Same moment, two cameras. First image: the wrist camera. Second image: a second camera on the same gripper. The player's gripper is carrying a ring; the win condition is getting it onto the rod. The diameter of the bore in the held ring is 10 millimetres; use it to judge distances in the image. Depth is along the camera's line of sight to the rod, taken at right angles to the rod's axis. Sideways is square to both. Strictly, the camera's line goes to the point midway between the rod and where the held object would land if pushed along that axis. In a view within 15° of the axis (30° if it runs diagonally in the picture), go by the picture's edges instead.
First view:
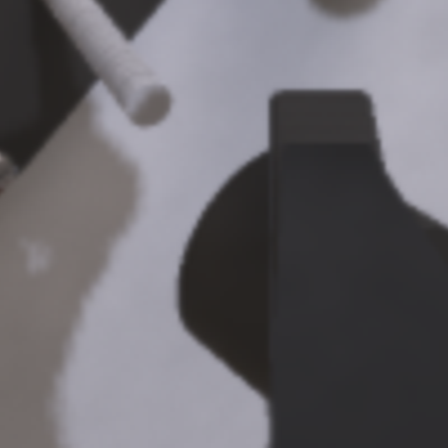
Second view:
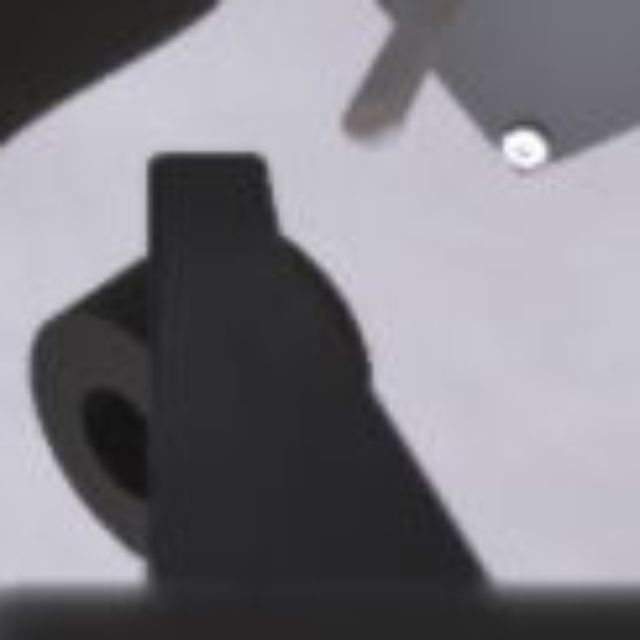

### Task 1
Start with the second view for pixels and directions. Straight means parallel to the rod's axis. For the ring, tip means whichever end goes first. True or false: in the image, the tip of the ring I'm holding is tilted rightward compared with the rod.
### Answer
True
